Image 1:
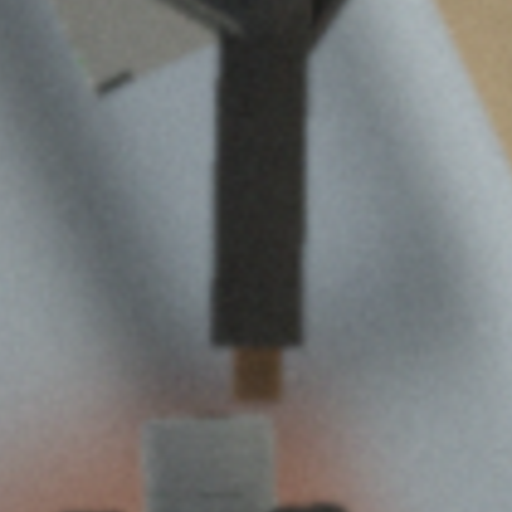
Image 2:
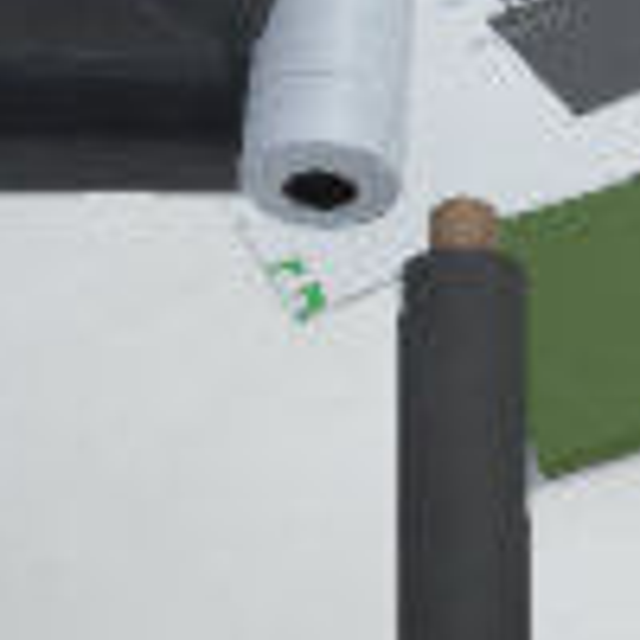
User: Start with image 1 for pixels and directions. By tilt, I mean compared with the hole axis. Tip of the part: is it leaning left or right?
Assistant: Left.
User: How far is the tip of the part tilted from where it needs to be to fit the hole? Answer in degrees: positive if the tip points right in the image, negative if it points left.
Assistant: -2°
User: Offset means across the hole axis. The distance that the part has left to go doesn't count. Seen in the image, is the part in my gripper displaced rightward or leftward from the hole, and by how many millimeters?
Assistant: Rightward, 4 mm
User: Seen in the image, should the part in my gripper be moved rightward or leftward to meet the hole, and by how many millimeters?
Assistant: Leftward, 4 mm
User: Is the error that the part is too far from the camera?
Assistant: Yes
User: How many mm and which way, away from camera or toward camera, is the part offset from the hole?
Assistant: 9 mm away from the camera.
